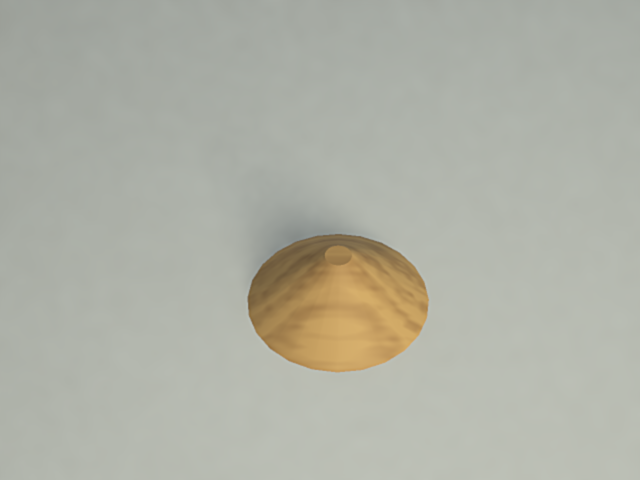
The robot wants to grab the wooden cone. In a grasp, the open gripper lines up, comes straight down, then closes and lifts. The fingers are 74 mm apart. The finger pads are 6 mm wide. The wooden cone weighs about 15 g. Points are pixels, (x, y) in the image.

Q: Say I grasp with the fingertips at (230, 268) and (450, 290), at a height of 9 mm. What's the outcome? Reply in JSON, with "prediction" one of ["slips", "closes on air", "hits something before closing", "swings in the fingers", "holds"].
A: {"prediction": "slips"}
